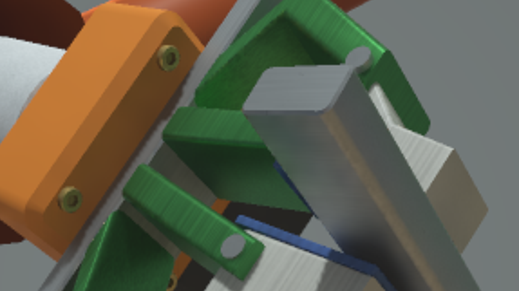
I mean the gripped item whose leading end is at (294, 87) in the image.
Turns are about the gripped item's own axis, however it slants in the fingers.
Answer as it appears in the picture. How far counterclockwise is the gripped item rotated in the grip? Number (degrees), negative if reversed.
+9
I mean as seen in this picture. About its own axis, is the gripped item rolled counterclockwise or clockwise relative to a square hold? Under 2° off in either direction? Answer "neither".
Counterclockwise
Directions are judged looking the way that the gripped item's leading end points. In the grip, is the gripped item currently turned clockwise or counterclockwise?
Clockwise
